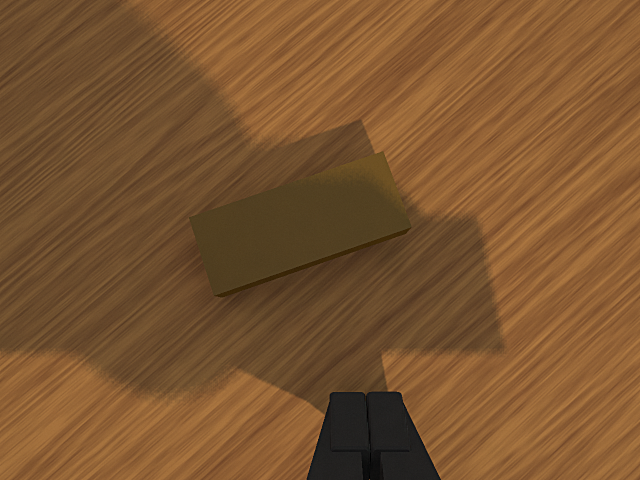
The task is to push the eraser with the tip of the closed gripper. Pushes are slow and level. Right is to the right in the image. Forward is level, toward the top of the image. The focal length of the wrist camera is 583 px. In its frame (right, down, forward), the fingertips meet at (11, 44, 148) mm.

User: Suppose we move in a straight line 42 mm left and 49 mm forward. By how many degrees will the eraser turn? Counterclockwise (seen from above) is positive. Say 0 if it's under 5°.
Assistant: -42
